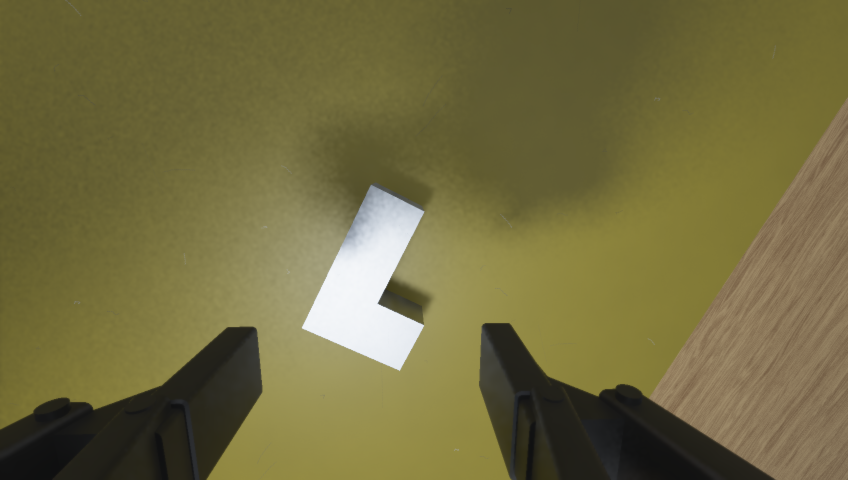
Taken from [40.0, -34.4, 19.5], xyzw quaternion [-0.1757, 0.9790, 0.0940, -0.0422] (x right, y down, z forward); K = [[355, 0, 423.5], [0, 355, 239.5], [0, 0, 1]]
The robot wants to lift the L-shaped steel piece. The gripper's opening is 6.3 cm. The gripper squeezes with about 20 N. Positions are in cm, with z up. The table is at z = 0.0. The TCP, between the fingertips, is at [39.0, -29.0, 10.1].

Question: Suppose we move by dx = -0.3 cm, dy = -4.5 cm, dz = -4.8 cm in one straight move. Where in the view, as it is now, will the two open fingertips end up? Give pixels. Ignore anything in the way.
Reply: [347, 200] and [504, 200]

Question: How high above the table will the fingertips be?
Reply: 5.3 cm

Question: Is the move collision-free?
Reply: Yes
